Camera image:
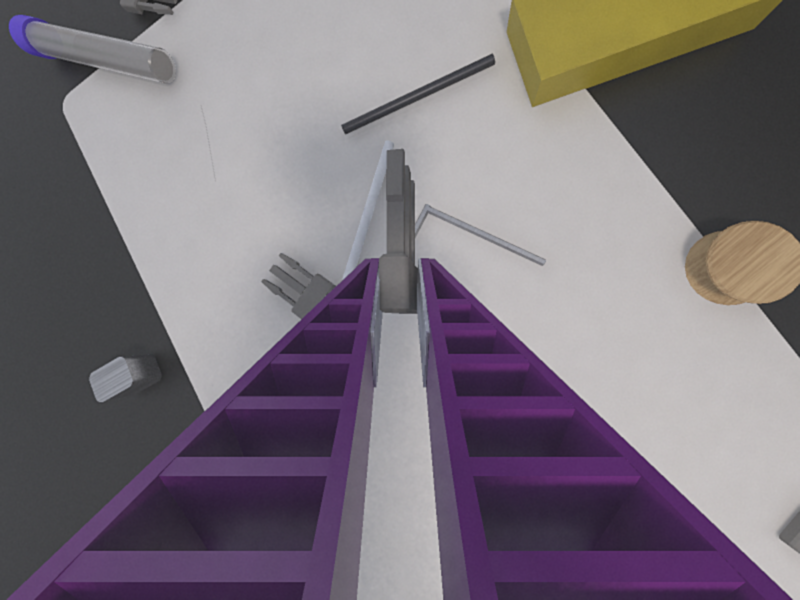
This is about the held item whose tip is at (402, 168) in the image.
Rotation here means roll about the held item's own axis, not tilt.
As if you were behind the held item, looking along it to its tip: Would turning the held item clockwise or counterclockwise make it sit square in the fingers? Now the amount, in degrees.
clockwise, 10 deg
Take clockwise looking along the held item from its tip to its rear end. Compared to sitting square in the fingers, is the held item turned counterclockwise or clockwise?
clockwise
